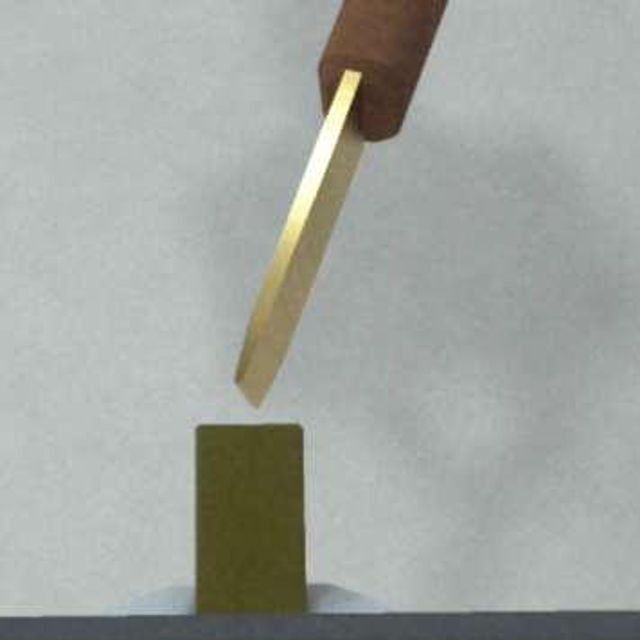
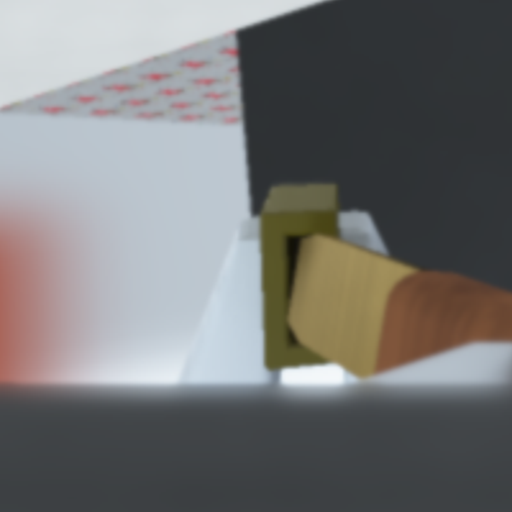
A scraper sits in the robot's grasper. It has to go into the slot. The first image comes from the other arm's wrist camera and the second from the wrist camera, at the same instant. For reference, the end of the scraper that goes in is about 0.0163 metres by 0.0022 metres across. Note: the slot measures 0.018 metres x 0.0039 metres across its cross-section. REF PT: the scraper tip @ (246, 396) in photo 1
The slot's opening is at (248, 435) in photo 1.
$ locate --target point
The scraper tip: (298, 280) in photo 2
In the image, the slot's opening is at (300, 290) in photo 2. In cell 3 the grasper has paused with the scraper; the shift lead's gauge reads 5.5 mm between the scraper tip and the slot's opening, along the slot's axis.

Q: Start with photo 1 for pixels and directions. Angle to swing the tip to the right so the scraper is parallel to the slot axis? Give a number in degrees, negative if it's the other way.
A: 21
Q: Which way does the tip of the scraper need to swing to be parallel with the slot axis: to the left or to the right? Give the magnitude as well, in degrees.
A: Right, 21°
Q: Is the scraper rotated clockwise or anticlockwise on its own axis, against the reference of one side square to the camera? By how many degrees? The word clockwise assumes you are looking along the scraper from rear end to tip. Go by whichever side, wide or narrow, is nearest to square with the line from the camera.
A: Clockwise, 15°
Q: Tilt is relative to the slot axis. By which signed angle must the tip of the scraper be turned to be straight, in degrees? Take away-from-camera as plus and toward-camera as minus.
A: +3°
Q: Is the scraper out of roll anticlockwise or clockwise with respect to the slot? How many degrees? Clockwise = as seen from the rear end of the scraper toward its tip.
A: Clockwise, 12°
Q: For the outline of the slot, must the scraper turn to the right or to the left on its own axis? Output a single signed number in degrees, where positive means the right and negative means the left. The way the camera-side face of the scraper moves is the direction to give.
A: 12
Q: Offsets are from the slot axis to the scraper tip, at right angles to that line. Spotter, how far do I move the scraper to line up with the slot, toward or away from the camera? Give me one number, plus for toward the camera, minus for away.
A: +3.1 mm
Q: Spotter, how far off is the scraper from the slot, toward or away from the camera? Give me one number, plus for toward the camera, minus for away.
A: -3.1 mm
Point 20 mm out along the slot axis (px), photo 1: (246, 283)
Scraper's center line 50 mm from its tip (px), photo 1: (369, 75)
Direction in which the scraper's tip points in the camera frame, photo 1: [-0.35, 0.93, -0.14]
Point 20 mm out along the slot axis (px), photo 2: (295, 325)
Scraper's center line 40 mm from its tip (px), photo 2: (405, 331)
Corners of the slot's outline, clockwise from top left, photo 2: (286, 236), (311, 235), (314, 343), (289, 345)
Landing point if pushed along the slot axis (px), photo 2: (299, 271)
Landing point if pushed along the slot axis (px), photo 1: (247, 437)
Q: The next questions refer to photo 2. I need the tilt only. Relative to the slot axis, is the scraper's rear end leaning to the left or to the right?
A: Right
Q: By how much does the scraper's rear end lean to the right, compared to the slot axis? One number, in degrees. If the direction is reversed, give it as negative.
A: 21
